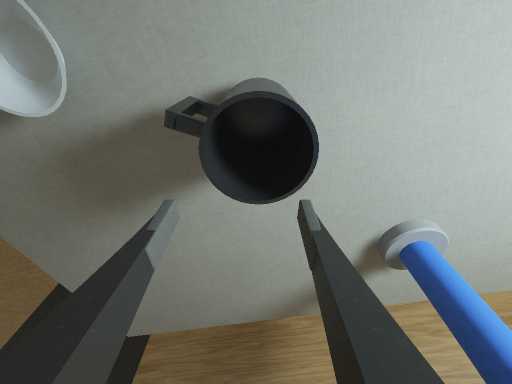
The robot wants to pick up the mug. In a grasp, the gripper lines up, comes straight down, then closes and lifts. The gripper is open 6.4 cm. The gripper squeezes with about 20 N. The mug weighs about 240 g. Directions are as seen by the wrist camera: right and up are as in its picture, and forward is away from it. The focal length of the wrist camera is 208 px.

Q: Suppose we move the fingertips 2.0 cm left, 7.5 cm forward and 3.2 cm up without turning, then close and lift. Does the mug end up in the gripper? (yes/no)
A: yes

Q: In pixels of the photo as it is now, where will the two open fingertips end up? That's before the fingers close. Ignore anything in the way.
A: [187, 166] and [258, 166]

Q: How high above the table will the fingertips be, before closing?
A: 5.9 cm

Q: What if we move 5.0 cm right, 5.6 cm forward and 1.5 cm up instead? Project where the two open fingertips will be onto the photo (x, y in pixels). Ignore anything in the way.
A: [266, 184] and [345, 184]

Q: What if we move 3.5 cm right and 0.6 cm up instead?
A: [244, 197] and [363, 197]
